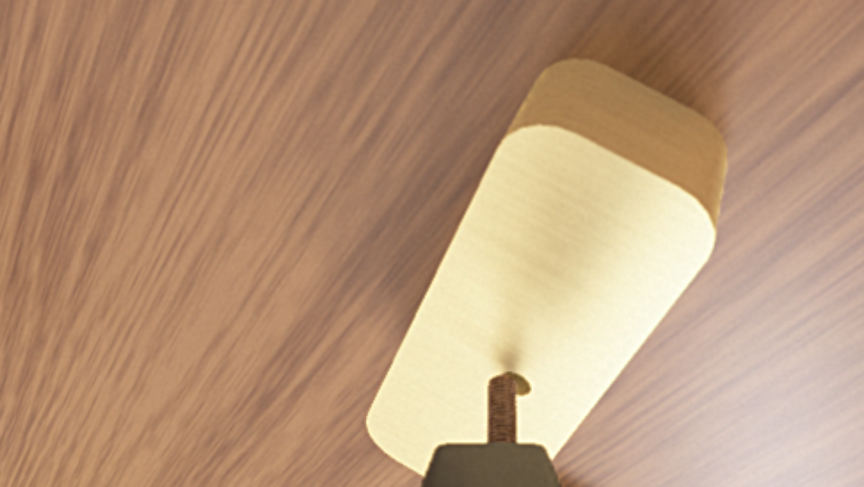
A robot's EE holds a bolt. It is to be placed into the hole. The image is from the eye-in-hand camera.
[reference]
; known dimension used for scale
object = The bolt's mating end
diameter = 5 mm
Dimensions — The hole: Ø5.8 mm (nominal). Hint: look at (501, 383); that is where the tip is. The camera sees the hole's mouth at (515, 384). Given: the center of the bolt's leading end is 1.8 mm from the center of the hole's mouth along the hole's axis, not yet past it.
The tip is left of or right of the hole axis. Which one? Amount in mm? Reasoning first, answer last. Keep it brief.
Tip at (501, 383), hole at (515, 384)
Gap along the axis ≈ 1.8 mm
Pushed straight in, it lands at (505, 375)
Its miss has a component of 12.5 px left
Scale that way ≈ 6.0 px/mm
Offset = 12.5 / 6.0 = 2.1 mm
Answer: Left, 2.1 mm
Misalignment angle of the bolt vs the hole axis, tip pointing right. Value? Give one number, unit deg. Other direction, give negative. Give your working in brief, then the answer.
Tip at (501, 383)
10 mm back along its center line: (502, 438)
If it were straight, that would be at (481, 434)
The difference has a component of 20.3 px right
At about 6.46 px/mm, that's 20.3 / 6.46 = 3.1 mm
Its rear end leans asin(3.1 / 10) = 18° that way, so its tip points left
Answer: -18
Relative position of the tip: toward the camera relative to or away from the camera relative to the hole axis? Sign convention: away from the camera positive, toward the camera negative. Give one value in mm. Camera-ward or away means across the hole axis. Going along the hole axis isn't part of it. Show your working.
Tip at (501, 383), hole at (515, 384)
Gap along the axis ≈ 1.8 mm
Pushed straight in, it lands at (505, 375)
Its miss has a component of 4.0 px toward the camera
Scale that way ≈ 3.7 px/mm
Offset = 4.0 / 3.7 = 1.1 mm
Answer: -1.1
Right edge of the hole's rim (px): (530, 391)
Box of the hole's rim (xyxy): [499, 371, 531, 396]
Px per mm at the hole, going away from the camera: 3.7
